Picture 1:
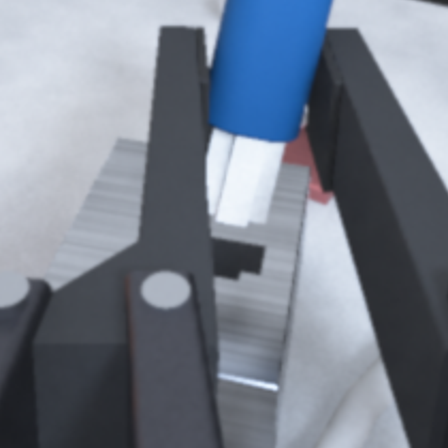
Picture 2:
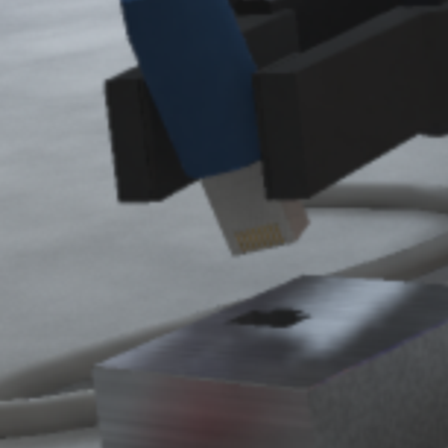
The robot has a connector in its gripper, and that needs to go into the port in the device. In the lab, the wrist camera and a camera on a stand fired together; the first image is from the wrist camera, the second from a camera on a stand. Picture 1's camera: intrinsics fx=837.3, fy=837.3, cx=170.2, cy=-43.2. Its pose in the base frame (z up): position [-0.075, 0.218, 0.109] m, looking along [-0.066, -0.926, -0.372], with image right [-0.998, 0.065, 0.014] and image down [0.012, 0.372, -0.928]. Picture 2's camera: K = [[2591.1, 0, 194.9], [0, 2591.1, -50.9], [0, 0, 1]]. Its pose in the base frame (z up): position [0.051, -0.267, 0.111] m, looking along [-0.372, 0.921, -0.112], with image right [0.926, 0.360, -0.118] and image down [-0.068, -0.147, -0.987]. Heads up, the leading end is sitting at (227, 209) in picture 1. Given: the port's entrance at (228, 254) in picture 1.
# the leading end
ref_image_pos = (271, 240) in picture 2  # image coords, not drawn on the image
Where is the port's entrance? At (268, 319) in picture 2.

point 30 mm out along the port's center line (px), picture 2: (246, 132)

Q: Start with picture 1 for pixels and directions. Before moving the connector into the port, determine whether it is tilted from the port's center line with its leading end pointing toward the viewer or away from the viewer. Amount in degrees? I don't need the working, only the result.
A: 13° toward

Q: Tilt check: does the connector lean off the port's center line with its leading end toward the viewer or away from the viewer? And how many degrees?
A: 13° toward

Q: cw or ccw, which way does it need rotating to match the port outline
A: cw

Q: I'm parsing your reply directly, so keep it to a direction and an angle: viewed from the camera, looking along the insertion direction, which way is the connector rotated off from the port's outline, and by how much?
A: counterclockwise 14°
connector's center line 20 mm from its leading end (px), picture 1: (255, 95)

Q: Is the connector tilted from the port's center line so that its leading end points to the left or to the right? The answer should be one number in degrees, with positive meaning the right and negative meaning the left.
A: -10

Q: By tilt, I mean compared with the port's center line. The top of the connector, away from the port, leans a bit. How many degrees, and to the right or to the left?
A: 10° to the right
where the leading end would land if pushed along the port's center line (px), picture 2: (280, 314)
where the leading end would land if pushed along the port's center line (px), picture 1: (224, 266)
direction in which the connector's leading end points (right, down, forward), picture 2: [0.38, 0.90, 0.21]

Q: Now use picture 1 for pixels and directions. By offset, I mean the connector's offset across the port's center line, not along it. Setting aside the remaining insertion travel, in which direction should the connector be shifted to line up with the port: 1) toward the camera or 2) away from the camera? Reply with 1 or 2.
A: 2

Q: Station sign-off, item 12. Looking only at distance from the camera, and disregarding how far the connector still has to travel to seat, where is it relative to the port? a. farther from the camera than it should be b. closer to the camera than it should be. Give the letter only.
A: b
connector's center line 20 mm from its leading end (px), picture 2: (223, 128)

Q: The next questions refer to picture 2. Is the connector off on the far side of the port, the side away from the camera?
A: Yes

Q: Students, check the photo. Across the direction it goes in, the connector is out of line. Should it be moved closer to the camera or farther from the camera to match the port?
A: Closer
